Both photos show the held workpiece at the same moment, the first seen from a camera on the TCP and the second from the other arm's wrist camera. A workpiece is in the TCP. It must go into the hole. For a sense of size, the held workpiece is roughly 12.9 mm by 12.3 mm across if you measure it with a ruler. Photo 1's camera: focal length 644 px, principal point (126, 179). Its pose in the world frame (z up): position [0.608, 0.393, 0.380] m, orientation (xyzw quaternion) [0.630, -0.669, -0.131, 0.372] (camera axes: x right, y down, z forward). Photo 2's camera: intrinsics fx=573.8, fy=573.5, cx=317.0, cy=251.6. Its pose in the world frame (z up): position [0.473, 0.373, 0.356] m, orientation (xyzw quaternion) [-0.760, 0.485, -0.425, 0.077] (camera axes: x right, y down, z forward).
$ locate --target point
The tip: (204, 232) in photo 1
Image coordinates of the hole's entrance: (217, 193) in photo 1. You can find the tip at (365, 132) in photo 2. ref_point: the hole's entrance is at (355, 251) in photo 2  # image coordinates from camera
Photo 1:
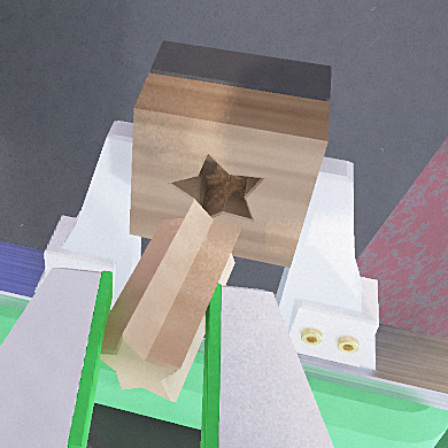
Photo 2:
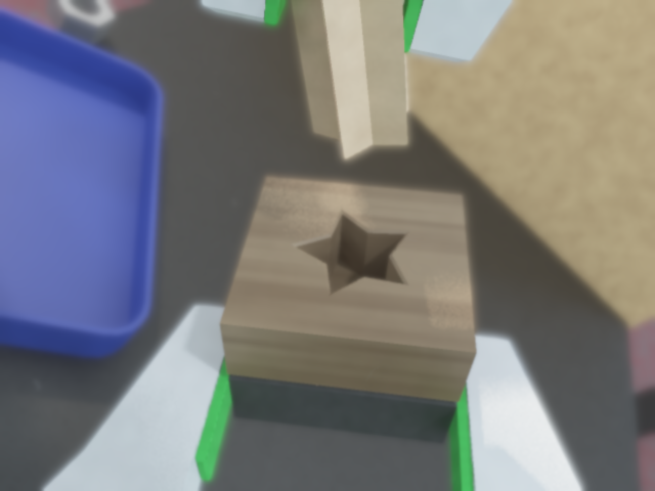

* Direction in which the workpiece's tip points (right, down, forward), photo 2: [0.14, 0.72, 0.68]

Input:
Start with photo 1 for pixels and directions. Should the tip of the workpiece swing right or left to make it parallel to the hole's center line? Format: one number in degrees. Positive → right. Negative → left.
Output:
-10

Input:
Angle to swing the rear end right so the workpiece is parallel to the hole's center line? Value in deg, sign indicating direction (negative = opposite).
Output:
10
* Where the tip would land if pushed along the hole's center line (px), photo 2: (357, 223)

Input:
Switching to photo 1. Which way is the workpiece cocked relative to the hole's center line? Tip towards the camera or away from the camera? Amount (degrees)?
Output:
Towards, 1°

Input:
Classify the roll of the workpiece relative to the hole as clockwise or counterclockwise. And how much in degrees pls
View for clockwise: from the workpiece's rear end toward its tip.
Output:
0°
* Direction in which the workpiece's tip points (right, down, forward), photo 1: [0.41, -0.61, 0.68]
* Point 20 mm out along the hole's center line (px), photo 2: (367, 127)

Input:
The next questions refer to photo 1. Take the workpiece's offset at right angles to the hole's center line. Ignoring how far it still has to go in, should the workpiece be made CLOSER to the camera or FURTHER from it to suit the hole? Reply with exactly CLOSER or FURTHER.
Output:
FURTHER

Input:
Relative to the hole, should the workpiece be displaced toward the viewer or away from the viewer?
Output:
Away from the viewer
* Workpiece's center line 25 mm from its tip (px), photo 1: (139, 363)
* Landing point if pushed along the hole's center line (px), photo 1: (219, 167)
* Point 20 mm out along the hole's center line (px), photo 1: (197, 279)

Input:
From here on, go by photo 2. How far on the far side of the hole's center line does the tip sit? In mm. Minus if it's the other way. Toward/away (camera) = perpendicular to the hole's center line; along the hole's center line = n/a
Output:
5.9

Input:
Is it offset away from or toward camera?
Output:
Away
